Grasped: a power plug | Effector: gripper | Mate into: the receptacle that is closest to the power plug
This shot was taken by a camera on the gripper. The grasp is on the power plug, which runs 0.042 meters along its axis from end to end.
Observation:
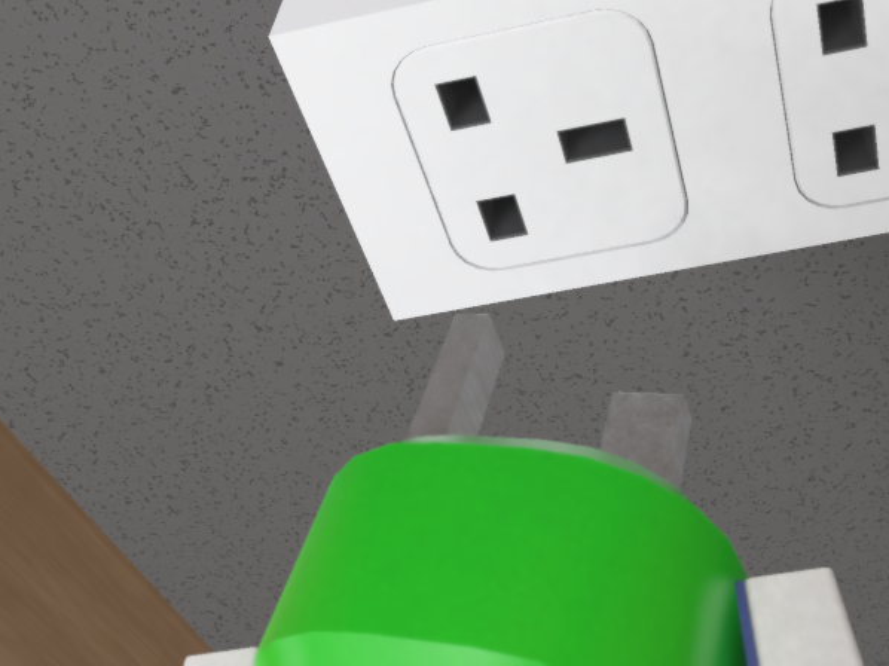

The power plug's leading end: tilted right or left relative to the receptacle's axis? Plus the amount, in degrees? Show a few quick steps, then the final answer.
Leading end at (587, 399)
20 mm back along its center line: (544, 565)
If it were straight, that would be at (595, 561)
The difference has a component of 50.4 px left
At about 10.31 px/mm, that's 50.4 / 10.31 = 4.9 mm
Its tail end leans asin(4.9 / 20) = 14° that way, so its leading end points right
So: 14° right

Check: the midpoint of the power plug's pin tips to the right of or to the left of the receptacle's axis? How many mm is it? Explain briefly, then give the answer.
Leading end at (587, 399), receptacle at (545, 150)
Gap along the axis ≈ 47.9 mm
Pushed straight in, it lands at (574, 144)
Its miss has a component of 29.3 px right
Scale that way ≈ 6.77 px/mm
Offset = 29.3 / 6.77 = 4.3 mm
So: 4.3 mm right

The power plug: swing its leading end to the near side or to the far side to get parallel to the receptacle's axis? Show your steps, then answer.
If it were straight, the power plug would be seen about 49° from end-on
It's seen about 54° from end-on
Its tail end leans 54 - 49 = 5° to the far side, so its leading end points to the near side
So: Far side

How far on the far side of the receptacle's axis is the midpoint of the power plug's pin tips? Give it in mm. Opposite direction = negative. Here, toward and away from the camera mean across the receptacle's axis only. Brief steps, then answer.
Leading end at (587, 399), receptacle at (545, 150)
Gap along the axis ≈ 47.9 mm
Pushed straight in, it lands at (574, 144)
Its miss has a component of 5.4 px to the near side
Scale that way ≈ 5.45 px/mm
Offset = 5.4 / 5.45 = 1.0 mm
So: -1.0
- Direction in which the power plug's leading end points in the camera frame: [0.25, -0.60, 0.76]
